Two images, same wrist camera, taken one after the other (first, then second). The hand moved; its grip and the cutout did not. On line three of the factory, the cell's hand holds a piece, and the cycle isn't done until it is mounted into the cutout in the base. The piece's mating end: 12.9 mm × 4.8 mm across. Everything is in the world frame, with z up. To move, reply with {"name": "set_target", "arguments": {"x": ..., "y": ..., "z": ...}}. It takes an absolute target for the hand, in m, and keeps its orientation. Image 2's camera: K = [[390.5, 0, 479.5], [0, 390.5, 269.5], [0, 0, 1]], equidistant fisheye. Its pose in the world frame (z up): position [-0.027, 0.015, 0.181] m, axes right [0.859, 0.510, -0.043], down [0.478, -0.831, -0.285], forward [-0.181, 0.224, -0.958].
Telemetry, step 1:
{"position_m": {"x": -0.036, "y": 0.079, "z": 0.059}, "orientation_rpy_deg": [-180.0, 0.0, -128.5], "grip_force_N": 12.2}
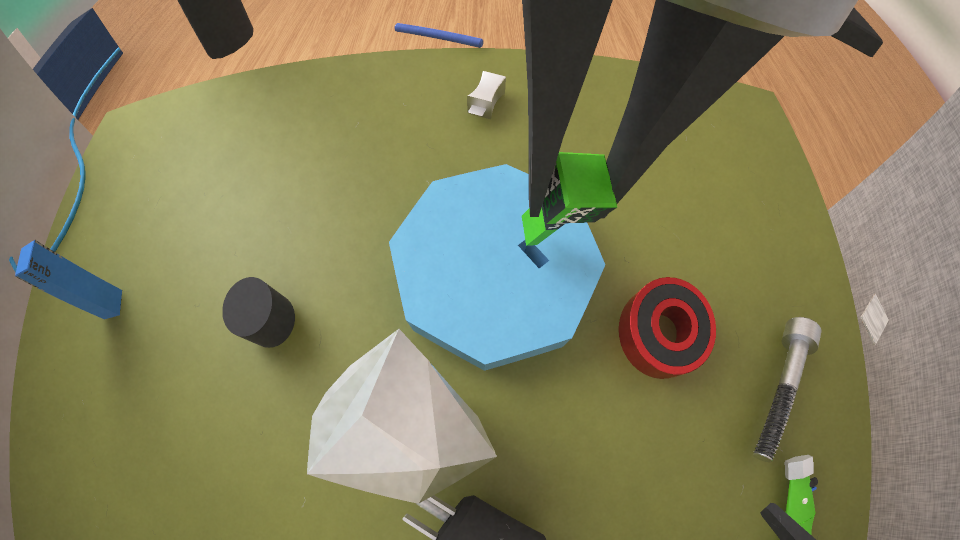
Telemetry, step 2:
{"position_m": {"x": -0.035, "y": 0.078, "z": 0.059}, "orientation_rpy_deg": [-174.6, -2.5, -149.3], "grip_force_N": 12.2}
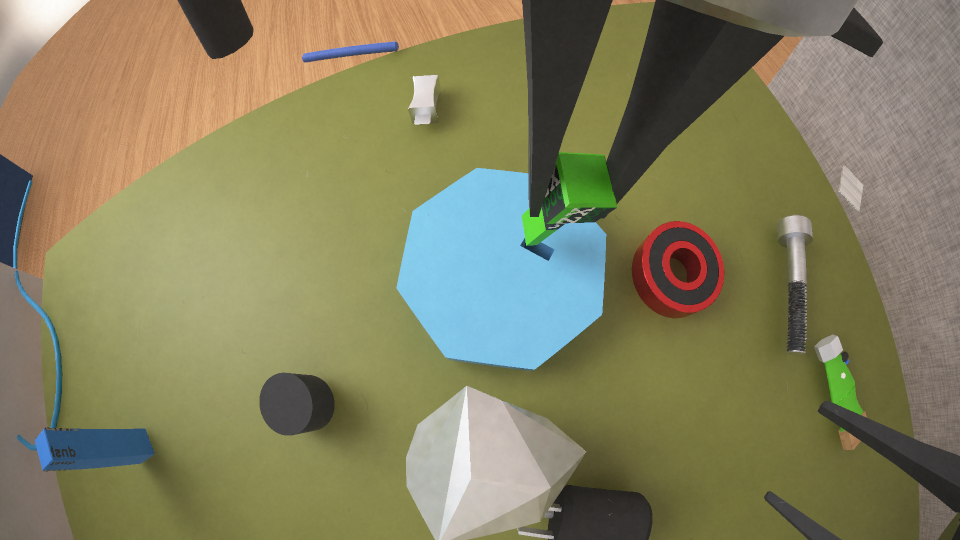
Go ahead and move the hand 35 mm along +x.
{"name": "set_target", "arguments": {"x": 0.000, "y": 0.078, "z": 0.059}}
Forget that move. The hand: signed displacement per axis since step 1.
{"x": 0.001, "y": -0.001, "z": 0.000}
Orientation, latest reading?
[-174.6, -2.5, -149.3]
